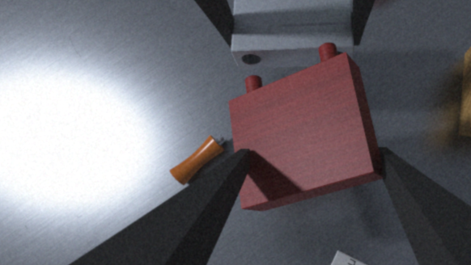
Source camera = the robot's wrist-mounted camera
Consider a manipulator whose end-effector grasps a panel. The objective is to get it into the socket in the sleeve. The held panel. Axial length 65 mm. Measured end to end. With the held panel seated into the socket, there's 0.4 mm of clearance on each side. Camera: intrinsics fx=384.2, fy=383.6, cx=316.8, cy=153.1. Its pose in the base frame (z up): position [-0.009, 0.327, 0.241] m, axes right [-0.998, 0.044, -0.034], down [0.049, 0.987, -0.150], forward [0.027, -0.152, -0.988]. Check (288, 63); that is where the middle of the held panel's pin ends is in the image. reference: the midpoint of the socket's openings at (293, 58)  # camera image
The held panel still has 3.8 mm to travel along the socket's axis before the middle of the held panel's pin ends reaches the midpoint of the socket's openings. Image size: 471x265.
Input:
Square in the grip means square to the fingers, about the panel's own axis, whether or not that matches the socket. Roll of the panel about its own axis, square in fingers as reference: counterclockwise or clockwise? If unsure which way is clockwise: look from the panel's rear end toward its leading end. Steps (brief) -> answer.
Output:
Across its leading end, its midline runs from (246, 81) to (334, 43)
Square in the fingers, that would run from (237, 71) to (338, 55)
So it's rolled about 26° counterclockwise
So: counterclockwise

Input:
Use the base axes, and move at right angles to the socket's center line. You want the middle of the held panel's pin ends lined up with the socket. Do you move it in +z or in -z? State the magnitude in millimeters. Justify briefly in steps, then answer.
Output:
Move right ≈ 2.4 mm, along [-0.99, 0.04, -0.10]
Move away from the camera ≈ 1.5 mm, along [0.11, 0.15, -0.98]
z: 2.4 × -0.1 + 1.5 × -0.98 = -1.7 mm
So: -z, 1.7 mm

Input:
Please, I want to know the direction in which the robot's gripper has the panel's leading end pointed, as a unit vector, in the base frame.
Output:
[0.14, -0.98, -0.14]

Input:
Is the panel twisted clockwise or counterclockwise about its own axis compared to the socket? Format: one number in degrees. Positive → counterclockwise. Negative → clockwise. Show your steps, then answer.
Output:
Across its leading end, its midline runs from (246, 81) to (334, 43)
Matched to the socket, that would run from (237, 72) to (339, 54)
So it's rolled about 24° counterclockwise
So: +24

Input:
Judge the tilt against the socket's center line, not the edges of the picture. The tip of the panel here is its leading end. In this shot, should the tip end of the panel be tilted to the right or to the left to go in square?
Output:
It should be tilted to the right.

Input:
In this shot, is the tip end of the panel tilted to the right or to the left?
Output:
It's tilted to the left.

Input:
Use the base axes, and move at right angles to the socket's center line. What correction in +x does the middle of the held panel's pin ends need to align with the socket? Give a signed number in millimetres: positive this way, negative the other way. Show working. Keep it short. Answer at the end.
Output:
Move right ≈ 2.4 mm, along [-0.99, 0.04, -0.10]
Move away from the camera ≈ 1.5 mm, along [0.11, 0.15, -0.98]
x: 2.4 × -0.99 + 1.5 × 0.11 = -2.2 mm
So: -2.2

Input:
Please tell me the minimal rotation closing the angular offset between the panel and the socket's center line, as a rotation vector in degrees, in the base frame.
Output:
[1, 1, -9]

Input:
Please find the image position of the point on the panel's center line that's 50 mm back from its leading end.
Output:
(305, 161)

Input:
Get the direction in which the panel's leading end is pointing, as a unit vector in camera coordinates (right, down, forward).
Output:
[-0.18, -0.94, 0.29]

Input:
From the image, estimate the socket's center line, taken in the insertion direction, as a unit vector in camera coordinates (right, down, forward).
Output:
[-0.01, -0.95, 0.30]

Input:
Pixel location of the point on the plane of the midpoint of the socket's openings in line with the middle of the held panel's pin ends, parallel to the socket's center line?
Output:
(288, 56)

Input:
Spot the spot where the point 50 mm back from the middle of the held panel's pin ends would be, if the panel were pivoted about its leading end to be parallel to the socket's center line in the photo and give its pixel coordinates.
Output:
(287, 163)

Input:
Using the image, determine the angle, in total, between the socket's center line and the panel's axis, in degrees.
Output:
10°

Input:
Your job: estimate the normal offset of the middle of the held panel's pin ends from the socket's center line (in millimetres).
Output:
2.9 mm
